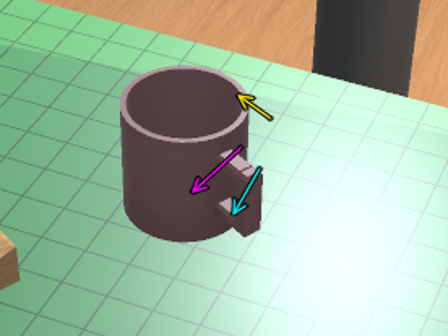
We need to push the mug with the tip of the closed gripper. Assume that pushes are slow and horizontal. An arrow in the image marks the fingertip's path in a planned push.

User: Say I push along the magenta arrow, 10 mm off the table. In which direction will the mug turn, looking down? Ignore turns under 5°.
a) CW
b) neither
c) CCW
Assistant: b
